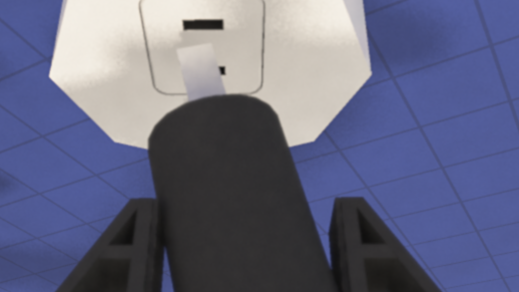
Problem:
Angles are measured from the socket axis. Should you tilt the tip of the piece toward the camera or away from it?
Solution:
toward
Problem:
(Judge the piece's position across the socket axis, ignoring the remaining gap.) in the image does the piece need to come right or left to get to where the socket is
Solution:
right
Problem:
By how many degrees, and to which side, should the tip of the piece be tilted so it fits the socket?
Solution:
12° to the right
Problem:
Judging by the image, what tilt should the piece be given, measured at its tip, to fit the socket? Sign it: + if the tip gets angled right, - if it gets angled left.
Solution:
12°
